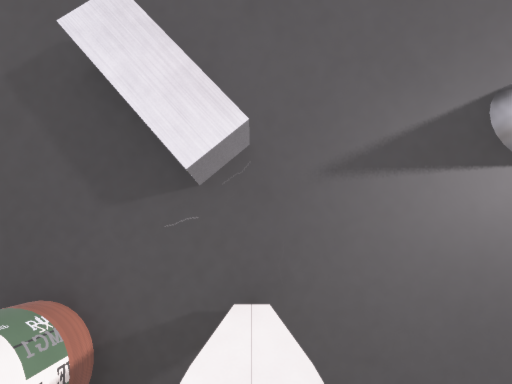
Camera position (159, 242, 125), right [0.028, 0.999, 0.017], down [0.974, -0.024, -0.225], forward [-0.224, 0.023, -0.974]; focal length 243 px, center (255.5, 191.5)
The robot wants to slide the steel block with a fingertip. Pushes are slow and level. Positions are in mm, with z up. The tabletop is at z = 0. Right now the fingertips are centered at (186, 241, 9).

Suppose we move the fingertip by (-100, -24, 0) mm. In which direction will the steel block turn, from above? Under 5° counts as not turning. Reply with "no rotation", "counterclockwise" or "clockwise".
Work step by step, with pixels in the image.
The push goes from (251, 311) to (202, 108).
In the image, it goes mostly up.
The center of mass is at (159, 86). Projected to the push's height, it's at (162, 92).
The push's line passes right of the center of mass.
Pushing up, right of the center of mass, turns it counterclockwise.
Answer: counterclockwise

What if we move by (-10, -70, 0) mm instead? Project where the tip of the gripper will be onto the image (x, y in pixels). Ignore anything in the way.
(92, 292)

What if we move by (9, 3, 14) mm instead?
(259, 347)
